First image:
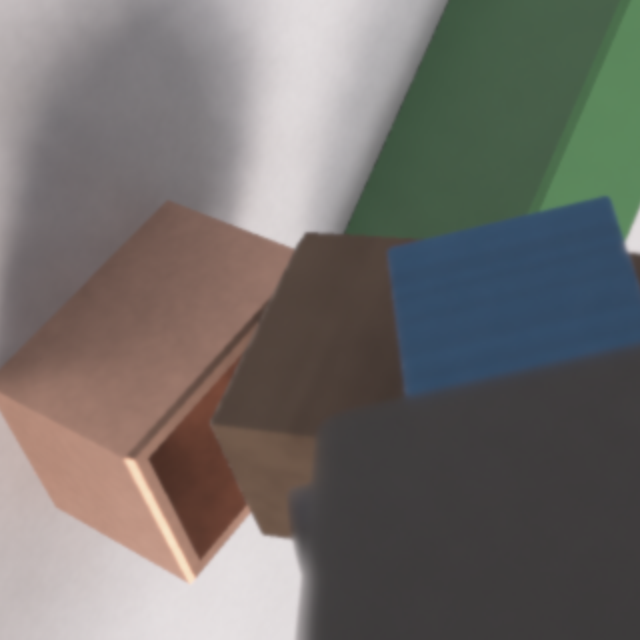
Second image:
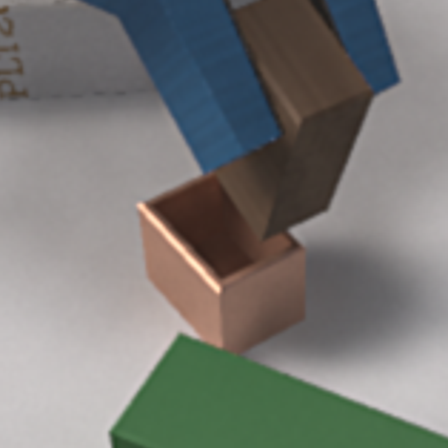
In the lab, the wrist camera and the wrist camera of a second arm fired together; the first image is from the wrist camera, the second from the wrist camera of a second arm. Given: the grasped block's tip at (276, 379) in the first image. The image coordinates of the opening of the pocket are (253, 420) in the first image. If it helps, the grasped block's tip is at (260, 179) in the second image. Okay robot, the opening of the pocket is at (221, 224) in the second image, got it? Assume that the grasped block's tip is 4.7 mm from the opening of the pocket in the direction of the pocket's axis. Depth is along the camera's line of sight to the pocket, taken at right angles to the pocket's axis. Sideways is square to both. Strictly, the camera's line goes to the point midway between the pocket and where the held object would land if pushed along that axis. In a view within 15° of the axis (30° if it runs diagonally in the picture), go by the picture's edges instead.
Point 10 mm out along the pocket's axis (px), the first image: (359, 471)
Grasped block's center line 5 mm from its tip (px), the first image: (342, 386)
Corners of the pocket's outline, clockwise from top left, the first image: (306, 281), (345, 387), (199, 561), (147, 458)
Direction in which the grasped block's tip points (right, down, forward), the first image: [-0.90, -0.04, 0.44]
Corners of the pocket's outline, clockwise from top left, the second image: (150, 204), (220, 171), (292, 244), (221, 280)
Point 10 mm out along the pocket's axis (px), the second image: (217, 169)
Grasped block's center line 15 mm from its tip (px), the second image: (280, 114)
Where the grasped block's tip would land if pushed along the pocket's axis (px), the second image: (261, 204)
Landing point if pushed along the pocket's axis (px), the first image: (226, 357)

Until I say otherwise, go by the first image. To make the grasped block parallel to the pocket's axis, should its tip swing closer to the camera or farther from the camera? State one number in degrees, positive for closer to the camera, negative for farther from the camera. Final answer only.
-8

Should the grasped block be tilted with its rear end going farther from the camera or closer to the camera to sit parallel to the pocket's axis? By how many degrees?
8 degrees closer

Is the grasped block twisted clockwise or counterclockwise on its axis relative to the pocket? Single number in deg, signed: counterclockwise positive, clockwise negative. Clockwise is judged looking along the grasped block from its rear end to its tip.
-1

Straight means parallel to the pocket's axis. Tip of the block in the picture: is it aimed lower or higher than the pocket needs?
lower

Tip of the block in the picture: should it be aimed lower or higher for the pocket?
higher

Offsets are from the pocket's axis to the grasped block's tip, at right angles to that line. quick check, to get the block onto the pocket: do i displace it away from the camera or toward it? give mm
away from the camera, 6 mm

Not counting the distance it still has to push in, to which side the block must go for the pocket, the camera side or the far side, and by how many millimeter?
To the far side, 6 mm.

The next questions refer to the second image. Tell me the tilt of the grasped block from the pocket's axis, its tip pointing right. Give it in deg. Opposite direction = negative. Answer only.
-10

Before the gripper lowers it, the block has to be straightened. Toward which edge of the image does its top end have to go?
Left
